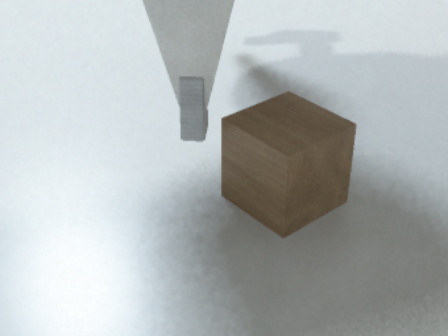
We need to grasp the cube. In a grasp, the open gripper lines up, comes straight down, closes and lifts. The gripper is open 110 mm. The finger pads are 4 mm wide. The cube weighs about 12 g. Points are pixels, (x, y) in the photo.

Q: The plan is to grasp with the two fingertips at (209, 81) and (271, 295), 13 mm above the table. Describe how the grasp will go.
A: It slips out as the fingers close.
